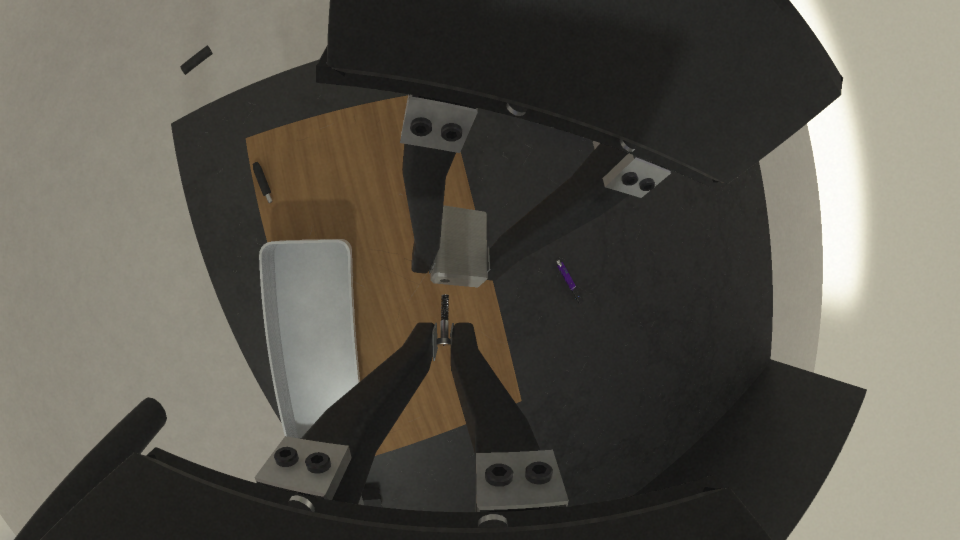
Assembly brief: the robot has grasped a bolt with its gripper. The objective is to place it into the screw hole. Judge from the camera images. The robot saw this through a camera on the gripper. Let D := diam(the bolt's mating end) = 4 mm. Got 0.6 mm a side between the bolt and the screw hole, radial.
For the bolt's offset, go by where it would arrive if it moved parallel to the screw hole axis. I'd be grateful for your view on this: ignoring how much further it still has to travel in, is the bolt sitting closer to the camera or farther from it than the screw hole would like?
closer
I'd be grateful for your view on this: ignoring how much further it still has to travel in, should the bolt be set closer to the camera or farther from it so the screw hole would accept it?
farther
